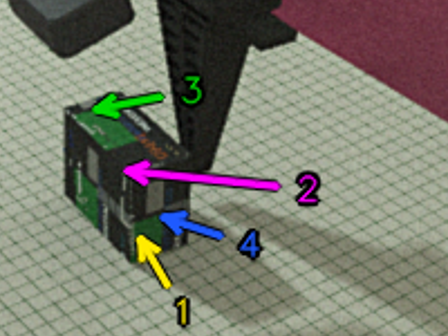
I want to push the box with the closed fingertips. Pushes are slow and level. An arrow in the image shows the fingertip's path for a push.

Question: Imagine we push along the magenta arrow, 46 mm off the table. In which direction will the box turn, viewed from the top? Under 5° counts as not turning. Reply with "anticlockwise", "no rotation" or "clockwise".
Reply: clockwise
